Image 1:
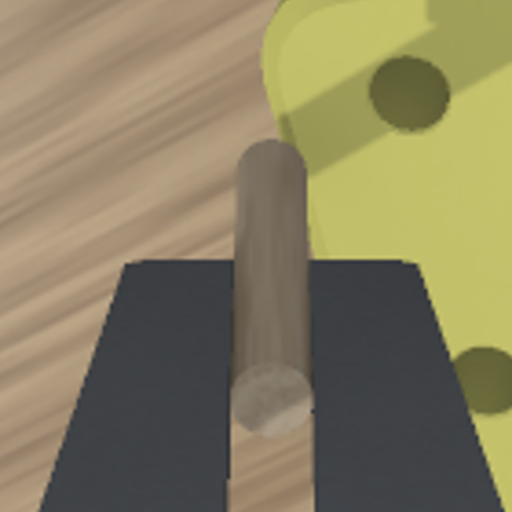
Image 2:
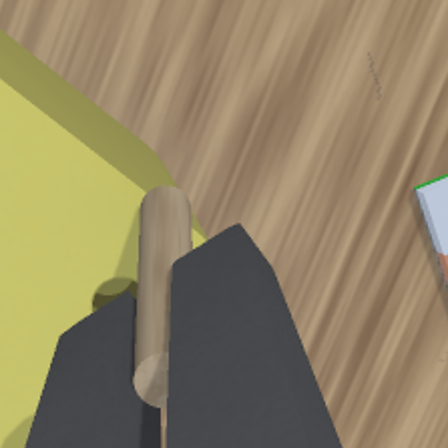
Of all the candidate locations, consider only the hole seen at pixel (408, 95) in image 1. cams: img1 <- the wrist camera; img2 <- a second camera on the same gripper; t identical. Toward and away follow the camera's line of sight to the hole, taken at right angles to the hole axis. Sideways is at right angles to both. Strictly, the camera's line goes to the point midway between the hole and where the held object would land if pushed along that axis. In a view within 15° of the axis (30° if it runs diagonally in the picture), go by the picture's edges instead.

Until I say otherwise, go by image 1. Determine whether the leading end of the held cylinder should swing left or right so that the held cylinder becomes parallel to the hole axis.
right

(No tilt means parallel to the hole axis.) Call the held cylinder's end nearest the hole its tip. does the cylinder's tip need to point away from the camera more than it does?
no

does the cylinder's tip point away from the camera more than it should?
yes

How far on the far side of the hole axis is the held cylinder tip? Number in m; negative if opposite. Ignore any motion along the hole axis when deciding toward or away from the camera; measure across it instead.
0.0081

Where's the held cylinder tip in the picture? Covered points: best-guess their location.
(271, 171)

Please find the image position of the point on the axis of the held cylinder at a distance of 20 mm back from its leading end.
(271, 306)

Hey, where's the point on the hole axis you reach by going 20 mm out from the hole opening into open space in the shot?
(358, 236)

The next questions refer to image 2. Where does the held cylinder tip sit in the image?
(165, 209)

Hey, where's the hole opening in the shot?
(120, 305)

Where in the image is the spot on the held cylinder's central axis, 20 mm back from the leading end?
(165, 308)

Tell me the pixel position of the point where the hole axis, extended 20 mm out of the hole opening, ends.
(145, 380)

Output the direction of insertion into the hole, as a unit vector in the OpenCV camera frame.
[-0.13, -0.31, 0.94]

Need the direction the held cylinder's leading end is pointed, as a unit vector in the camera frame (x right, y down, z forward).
[0.00, -0.45, 0.89]

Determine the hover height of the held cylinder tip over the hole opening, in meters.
0.0017

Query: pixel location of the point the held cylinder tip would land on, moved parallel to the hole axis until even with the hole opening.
(163, 204)

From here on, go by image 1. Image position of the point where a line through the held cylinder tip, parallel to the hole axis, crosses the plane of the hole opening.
(276, 160)
